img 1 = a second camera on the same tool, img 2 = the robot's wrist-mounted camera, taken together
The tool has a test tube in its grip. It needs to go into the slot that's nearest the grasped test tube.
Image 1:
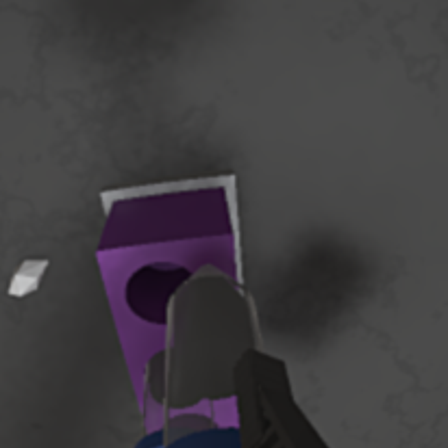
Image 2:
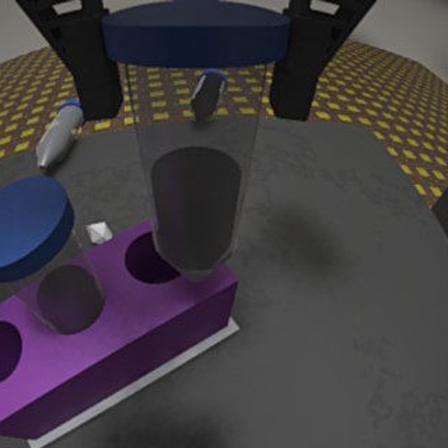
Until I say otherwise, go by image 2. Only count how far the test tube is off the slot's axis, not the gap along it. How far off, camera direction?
13.0 mm too close to the camera.
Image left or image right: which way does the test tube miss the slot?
Image right
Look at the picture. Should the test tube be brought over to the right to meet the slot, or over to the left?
left
